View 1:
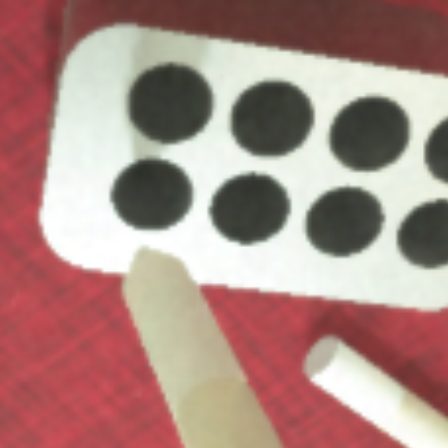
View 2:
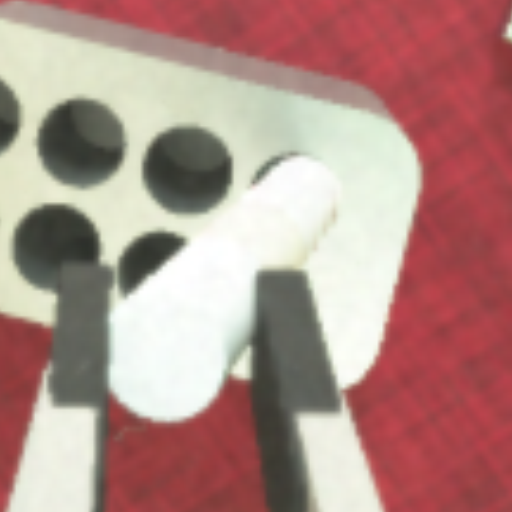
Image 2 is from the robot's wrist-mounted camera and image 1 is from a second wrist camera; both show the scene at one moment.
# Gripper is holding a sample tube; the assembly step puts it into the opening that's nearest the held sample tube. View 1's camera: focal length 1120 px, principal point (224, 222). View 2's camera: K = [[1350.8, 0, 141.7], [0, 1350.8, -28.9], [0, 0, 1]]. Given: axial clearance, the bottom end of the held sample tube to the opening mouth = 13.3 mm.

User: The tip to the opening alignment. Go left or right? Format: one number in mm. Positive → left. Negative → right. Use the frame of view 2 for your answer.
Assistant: 3
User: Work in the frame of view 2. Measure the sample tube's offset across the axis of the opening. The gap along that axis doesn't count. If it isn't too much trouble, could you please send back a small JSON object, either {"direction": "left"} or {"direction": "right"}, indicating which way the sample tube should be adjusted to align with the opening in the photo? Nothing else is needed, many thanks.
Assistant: {"direction": "left"}
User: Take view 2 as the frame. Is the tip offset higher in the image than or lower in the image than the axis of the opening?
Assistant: higher
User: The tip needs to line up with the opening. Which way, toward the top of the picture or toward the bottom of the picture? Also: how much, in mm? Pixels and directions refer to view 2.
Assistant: down, 5 mm
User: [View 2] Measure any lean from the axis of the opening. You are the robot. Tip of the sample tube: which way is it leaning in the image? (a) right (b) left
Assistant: a
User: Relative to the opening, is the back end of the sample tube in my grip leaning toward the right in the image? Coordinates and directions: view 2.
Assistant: No
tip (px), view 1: (142, 252)
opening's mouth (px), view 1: (152, 195)
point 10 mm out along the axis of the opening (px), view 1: (155, 219)
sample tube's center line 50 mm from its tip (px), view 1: (217, 412)
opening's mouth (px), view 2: (294, 198)
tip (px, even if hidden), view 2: (313, 184)
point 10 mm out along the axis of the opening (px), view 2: (296, 210)
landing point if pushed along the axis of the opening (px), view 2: (310, 170)
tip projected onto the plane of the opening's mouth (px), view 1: (139, 219)
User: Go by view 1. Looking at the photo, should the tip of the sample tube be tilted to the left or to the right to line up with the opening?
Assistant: To the right.
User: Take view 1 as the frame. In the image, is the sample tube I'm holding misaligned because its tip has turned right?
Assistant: No
